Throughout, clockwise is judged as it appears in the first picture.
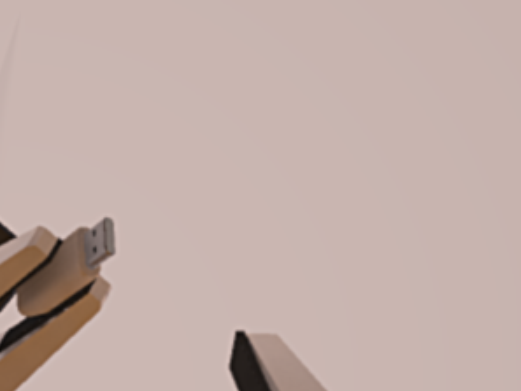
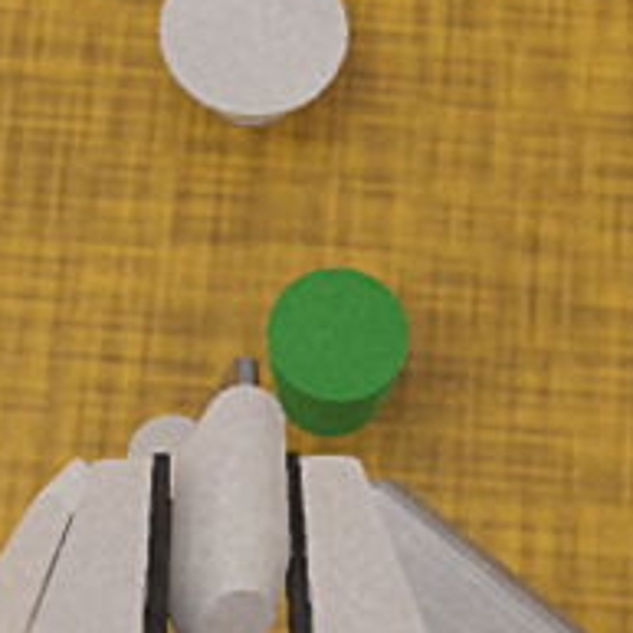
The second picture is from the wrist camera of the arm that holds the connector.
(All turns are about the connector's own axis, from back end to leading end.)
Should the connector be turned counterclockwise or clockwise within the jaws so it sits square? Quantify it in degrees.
clockwise, 30 degrees
